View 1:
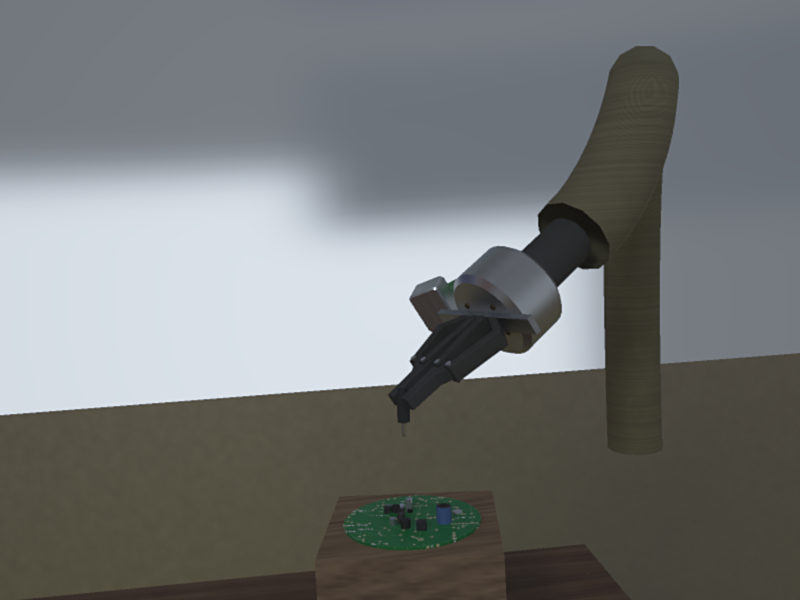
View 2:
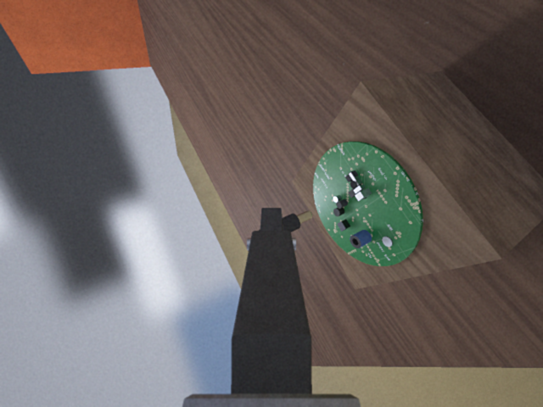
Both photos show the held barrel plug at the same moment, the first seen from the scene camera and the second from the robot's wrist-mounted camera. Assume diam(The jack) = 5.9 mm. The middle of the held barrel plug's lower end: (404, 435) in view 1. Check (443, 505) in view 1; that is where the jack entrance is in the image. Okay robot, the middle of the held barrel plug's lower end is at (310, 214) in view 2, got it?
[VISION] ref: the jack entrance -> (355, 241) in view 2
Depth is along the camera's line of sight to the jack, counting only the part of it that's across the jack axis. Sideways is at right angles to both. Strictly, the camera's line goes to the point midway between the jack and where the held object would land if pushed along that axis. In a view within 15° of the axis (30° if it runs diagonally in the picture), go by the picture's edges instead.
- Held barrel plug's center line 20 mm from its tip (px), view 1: (403, 409)
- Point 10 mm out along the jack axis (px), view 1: (442, 492)
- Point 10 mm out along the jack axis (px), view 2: (345, 247)
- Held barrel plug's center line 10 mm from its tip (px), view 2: (296, 220)
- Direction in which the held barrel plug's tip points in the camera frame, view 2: [0.85, -0.34, 0.41]
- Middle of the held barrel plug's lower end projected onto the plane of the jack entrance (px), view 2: (360, 193)
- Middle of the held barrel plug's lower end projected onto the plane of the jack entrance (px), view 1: (407, 492)

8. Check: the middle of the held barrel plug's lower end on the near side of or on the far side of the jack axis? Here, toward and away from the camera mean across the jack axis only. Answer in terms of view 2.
Near side

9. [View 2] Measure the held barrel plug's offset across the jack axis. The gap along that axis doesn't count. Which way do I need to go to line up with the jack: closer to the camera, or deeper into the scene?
Deeper into the scene.
